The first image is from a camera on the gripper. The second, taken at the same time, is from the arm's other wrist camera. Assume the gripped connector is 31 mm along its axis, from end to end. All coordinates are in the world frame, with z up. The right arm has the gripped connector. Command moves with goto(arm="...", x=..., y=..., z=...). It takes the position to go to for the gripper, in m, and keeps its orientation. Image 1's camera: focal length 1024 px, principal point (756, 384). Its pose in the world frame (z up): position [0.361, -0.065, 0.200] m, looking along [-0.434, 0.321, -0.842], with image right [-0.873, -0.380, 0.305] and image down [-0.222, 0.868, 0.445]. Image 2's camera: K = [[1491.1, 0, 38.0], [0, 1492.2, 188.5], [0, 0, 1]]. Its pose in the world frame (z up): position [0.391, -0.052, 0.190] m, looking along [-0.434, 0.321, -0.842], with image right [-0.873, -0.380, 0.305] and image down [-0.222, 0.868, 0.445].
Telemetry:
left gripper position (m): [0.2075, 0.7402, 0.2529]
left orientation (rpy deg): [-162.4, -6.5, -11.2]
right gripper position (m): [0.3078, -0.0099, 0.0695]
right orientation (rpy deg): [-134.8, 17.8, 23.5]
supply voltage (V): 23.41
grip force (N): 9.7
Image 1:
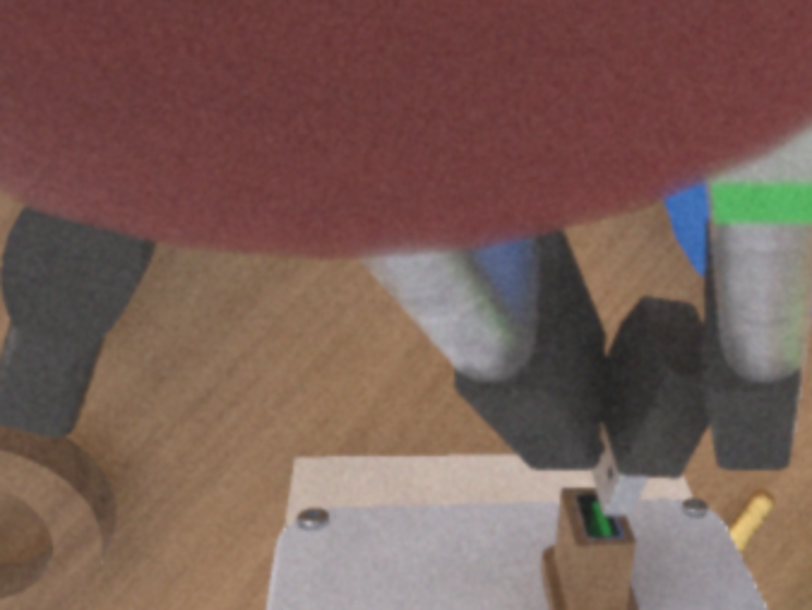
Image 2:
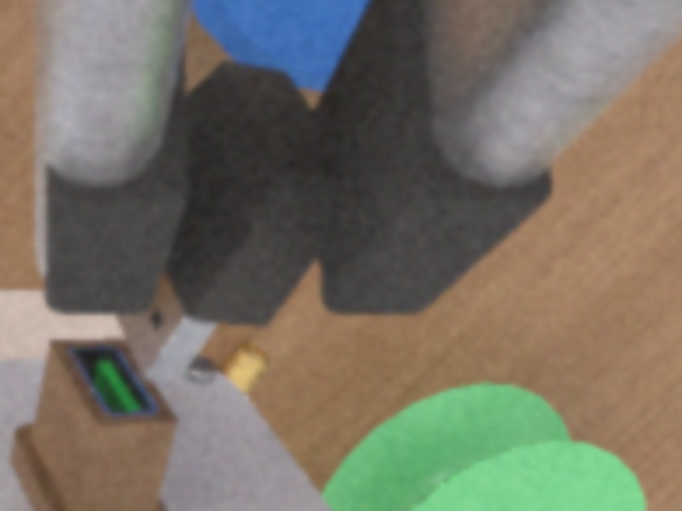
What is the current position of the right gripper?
[0.3078, -0.0099, 0.0695]
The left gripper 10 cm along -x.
goto(arm="left", x=0.1075, y=0.7402, z=0.2529)
